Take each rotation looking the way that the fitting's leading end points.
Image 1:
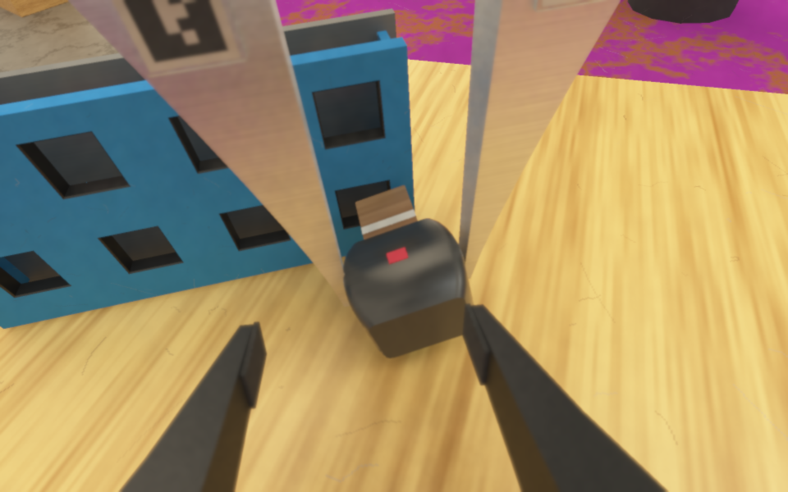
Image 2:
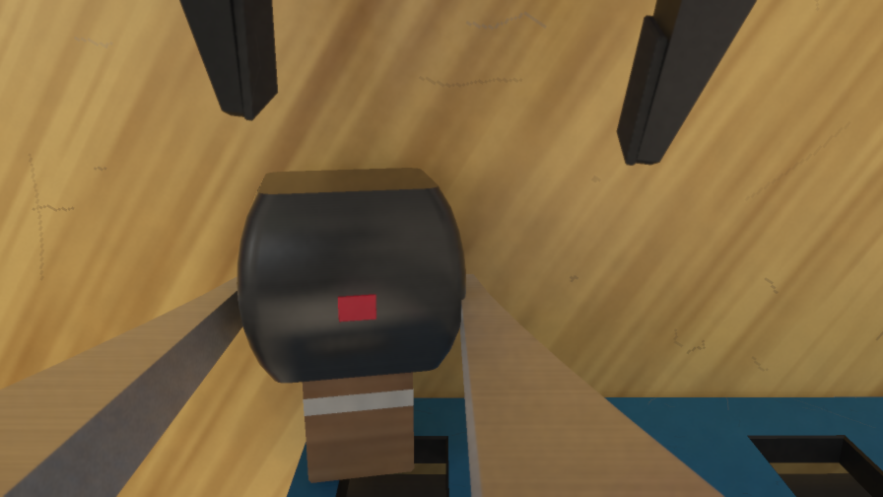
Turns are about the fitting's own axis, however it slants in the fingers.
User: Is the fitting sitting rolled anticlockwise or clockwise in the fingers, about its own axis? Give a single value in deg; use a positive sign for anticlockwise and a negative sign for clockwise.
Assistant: 11
